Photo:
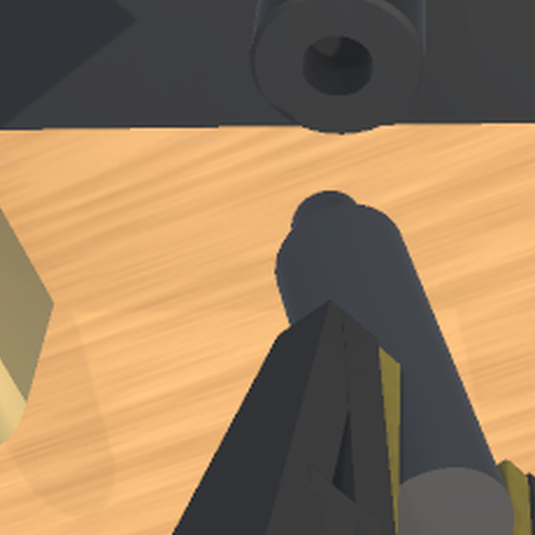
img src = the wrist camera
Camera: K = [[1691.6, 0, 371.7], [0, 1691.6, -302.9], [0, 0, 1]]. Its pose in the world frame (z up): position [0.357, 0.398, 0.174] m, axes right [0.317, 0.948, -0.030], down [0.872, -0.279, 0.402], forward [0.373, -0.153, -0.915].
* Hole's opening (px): (337, 66)
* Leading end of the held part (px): (325, 219)
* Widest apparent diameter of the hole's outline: 73 px
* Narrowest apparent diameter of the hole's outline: 60 px
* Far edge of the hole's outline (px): (335, 95)
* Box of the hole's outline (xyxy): [301, 36, 373, 95]
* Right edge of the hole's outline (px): (373, 69)
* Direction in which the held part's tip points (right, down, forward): [-0.24, -0.30, 0.92]
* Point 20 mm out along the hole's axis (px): (321, 262)
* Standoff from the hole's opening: 0.96 cm
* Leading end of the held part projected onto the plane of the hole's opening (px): (332, 130)
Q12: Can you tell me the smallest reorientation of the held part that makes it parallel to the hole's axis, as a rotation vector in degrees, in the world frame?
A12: [16, 0, 0]
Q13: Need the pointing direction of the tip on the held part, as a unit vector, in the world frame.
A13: [0.00, -0.28, -0.96]
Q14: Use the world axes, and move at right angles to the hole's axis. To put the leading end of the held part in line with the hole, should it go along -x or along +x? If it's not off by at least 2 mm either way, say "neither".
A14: -x
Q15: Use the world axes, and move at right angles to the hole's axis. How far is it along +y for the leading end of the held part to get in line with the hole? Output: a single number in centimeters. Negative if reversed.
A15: 0.22
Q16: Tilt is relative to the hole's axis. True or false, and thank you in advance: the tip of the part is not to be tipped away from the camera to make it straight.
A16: True
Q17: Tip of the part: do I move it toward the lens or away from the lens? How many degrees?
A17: Toward the lens, 6.7°
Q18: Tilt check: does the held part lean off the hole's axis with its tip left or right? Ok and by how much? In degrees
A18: 14.9 deg left
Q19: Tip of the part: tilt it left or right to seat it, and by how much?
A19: Right by 14.9°
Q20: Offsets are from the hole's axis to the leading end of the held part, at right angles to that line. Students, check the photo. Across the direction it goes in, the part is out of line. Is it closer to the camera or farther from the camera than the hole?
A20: Farther
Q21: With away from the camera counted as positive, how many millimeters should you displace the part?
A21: -5.7 mm
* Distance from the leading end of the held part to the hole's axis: 0.57 cm
